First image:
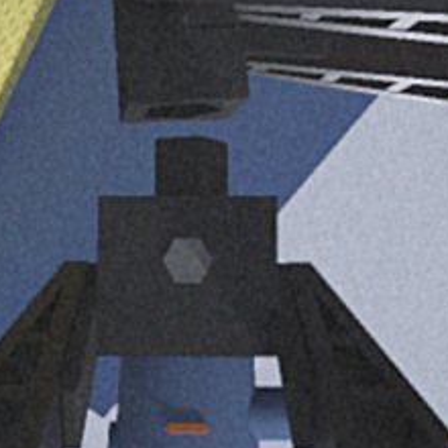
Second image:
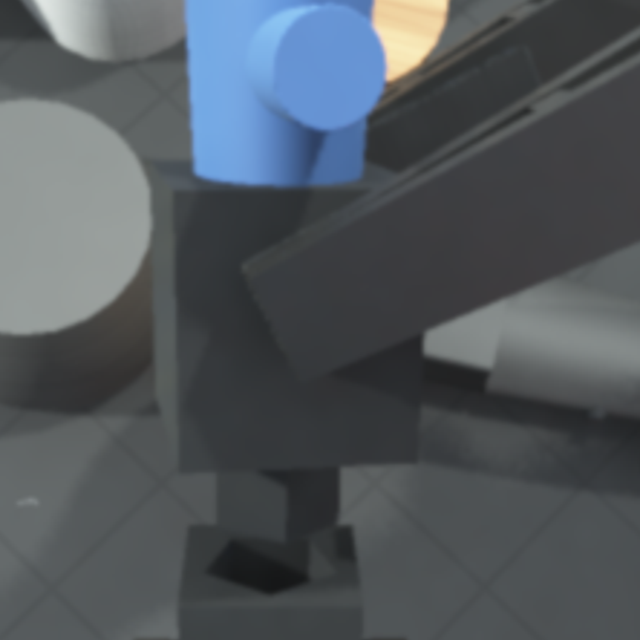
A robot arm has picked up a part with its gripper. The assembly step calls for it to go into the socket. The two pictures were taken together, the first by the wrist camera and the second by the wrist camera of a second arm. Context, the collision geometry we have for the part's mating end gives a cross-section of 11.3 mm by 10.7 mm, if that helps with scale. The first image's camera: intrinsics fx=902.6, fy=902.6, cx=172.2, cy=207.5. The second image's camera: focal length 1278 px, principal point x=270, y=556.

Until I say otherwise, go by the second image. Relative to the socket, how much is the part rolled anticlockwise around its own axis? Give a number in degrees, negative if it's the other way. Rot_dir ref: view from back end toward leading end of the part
9
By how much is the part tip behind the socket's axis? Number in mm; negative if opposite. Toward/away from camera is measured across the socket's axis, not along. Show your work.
The second image: leading end at x=275, y=521, socket at x=270, y=563
The first image: leading end at x=187, y=141, socket at x=181, y=111
Let g be the gap along the axis, d the offset away from the second image's camera, and s the offset to the right in the second image
s ≈ 0.4 mm
In the second image it looks 3.9 mm out along the axis: 0.9 g + 0.45 d = 3.9
In the first image it looks 0.7 mm across the axis (right is positive): -0.99 d + 0.16 s = 0.7
Solving: g = 4.7 mm, d = -0.6 mm
So: -0.6
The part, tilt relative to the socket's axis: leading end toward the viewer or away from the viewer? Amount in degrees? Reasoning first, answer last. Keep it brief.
Leading end at x=275, y=521
30 mm back along its center line: x=277, y=182
If it were straight, that would be at x=275, y=186
The difference has a component of 4.5 px away from the viewer
At about 2.19 px/mm, that's 4.5 / 2.19 = 2.1 mm
Its back end leans asin(2.1 / 30) = 4° that way, so its leading end points toward the viewer
So: 4 degrees toward
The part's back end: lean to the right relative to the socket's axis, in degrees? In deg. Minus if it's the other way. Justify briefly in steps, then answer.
Leading end at x=275, y=521
30 mm back along its center line: x=277, y=182
If it were straight, that would be at x=275, y=186
The difference has a component of 2.0 px to the right
At about 12.15 px/mm, that's 2.0 / 12.15 = 0.2 mm
Its back end leans asin(0.2 / 30) = 0° that way
So: 0
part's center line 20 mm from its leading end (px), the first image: x=187, y=277
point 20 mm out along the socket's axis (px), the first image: x=189, y=245
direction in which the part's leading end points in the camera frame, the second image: [-0.01, 0.93, 0.38]
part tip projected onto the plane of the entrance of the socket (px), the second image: x=274, y=566
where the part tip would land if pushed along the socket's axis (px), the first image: x=185, y=110
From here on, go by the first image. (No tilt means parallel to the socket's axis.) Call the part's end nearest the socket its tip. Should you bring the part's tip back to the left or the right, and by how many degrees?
The left, 4°
